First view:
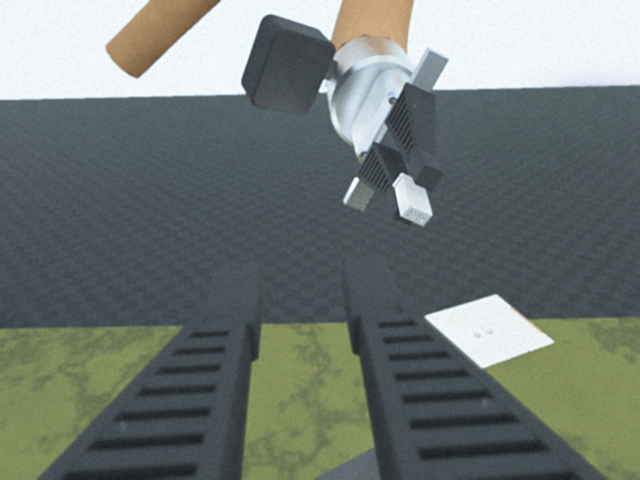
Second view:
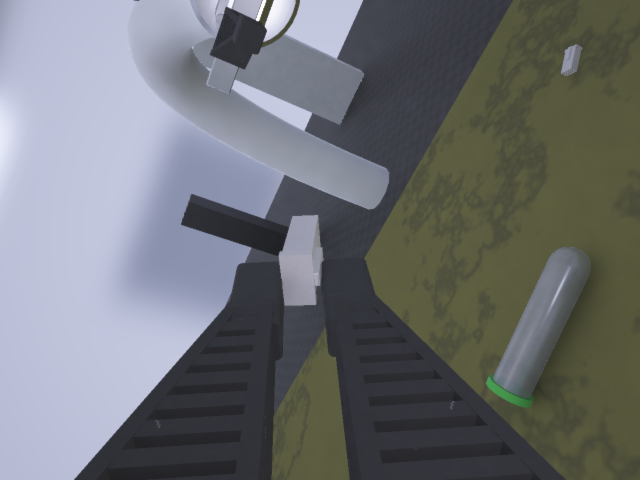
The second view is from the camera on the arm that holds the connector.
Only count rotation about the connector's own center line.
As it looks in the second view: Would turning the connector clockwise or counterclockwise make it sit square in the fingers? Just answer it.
Clockwise
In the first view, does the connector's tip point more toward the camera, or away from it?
Toward
